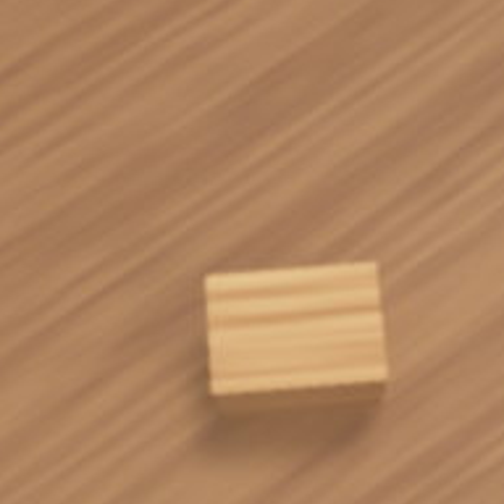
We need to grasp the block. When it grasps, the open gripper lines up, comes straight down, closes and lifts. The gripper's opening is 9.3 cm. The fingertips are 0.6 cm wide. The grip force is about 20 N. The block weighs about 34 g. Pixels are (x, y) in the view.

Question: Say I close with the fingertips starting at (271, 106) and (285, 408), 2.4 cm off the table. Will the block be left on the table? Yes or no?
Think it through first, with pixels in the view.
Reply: Way in: clear.
The fingers overlap it by 1.3 cm from their tips.
Width at the pads: 3.3 cm
Once gripped, the pads press on it about 5° from head-on.
Weight: about 34 g
Center of mass: (298, 344), 0.4 cm horizontally from the middle of where it's gripped
The pads can hold that.
Answer: No
